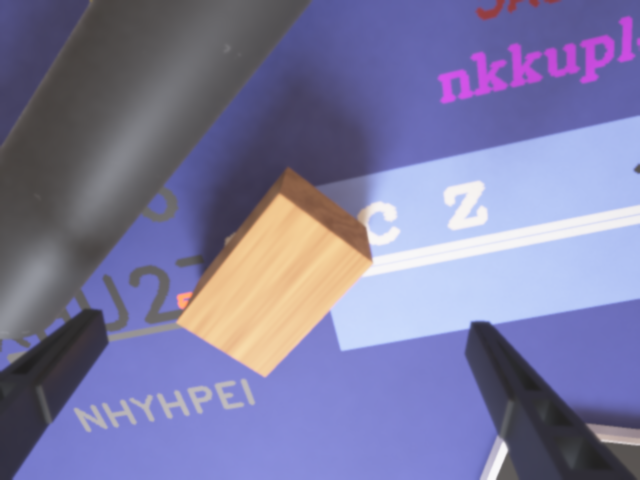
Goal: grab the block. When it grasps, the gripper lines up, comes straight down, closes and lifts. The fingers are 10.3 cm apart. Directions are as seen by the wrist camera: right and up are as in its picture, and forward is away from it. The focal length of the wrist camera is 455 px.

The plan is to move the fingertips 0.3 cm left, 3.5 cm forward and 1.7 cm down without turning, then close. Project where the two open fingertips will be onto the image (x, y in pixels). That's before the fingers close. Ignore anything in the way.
(143, 353) and (427, 362)

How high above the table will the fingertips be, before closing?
1.2 cm

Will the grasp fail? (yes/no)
yes

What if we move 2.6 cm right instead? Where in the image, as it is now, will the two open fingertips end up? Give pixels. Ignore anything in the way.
(196, 326) and (557, 337)
